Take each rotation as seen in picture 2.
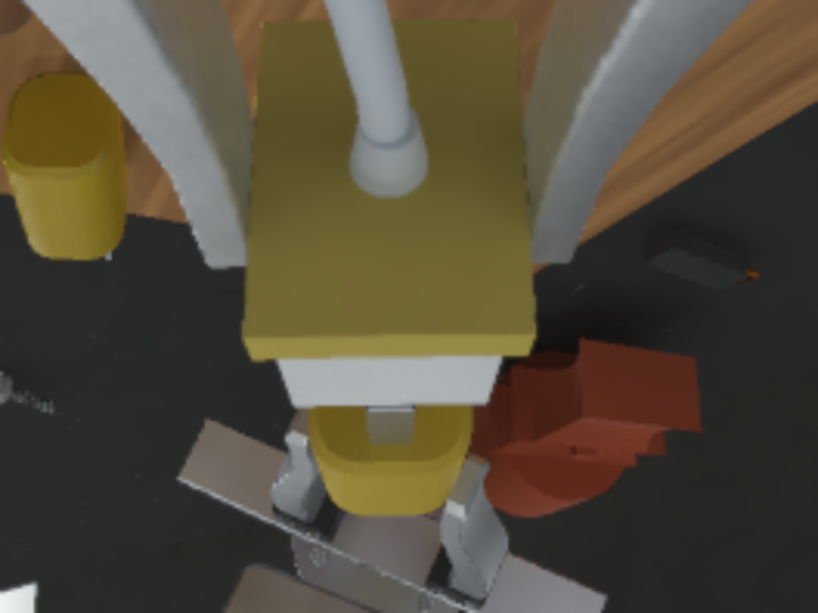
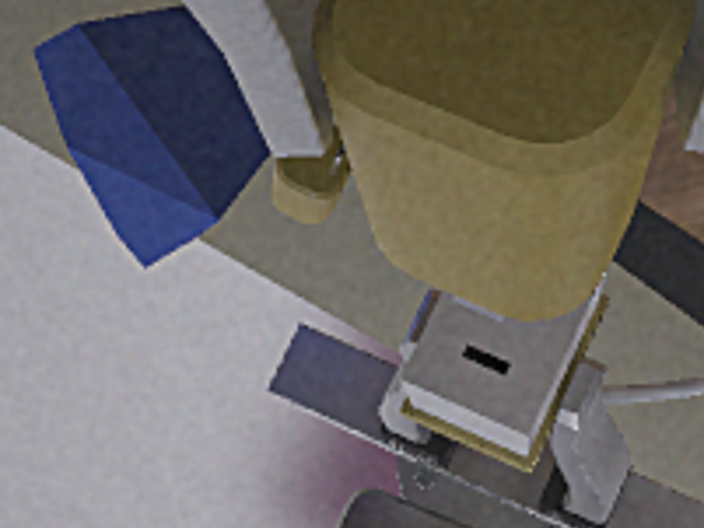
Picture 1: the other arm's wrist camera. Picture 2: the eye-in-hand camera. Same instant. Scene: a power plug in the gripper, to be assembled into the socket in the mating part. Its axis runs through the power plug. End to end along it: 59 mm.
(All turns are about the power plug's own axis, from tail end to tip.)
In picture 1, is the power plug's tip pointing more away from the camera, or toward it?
Toward
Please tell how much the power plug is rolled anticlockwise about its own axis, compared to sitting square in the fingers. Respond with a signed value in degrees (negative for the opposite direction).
-25.5
